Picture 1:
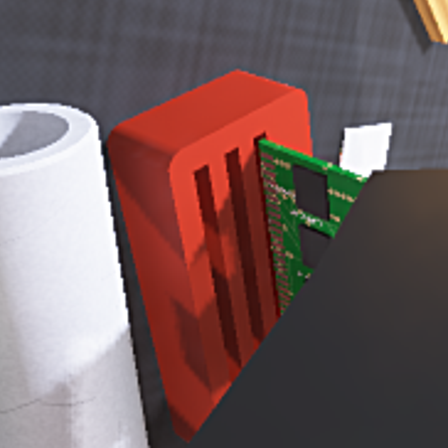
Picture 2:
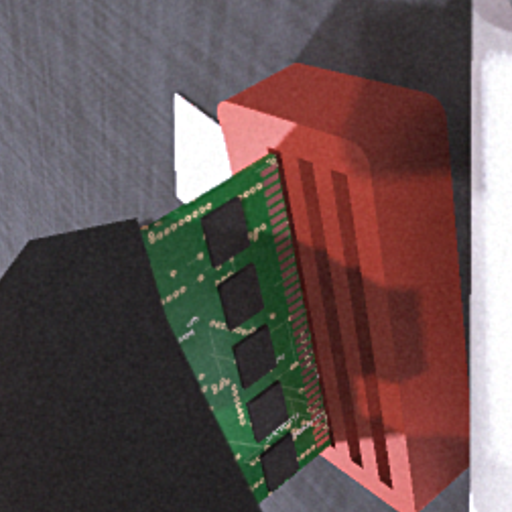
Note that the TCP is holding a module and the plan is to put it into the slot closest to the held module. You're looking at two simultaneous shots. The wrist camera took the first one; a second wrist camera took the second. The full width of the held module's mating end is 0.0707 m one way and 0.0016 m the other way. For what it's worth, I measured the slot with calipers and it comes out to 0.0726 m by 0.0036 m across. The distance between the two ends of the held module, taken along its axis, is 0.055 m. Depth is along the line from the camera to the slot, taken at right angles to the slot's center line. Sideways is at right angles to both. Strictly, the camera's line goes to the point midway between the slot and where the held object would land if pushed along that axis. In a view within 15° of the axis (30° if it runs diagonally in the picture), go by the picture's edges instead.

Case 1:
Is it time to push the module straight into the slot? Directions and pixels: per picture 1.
Yes. It's lined up and straight, so guide it straight in.
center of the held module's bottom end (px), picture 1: (278, 279)
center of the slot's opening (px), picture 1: (277, 277)
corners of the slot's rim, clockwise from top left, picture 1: (253, 138), (265, 131), (297, 390), (287, 399)
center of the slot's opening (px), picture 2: (304, 312)
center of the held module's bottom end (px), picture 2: (303, 312)
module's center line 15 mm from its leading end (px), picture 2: (246, 353)
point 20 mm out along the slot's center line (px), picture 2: (226, 367)
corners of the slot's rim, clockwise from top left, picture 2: (266, 146), (280, 151), (336, 450), (323, 441)
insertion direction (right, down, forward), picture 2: [0.80, -0.44, 0.40]
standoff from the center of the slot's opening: 0.3 mm
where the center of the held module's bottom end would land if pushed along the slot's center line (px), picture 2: (304, 311)
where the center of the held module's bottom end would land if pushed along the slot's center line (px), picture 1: (277, 278)
